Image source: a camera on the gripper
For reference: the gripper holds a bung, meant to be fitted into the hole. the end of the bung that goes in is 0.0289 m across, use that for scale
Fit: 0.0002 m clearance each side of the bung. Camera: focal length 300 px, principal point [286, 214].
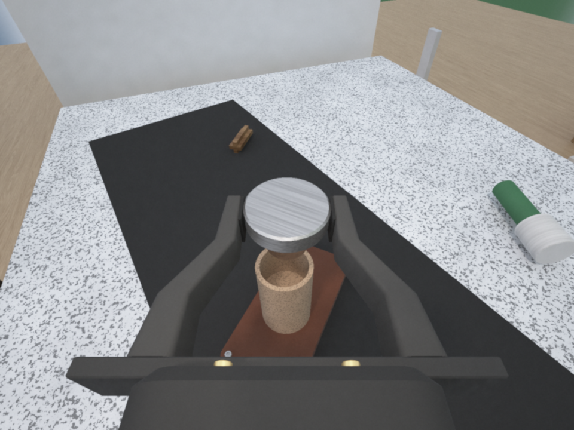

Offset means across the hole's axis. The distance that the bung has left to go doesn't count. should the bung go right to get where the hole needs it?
no
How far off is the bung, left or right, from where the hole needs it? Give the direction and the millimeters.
1.8 mm right
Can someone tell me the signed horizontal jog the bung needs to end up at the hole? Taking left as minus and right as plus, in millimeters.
-1.8 mm
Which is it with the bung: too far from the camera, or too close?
Too close to the camera, 2.2 mm.
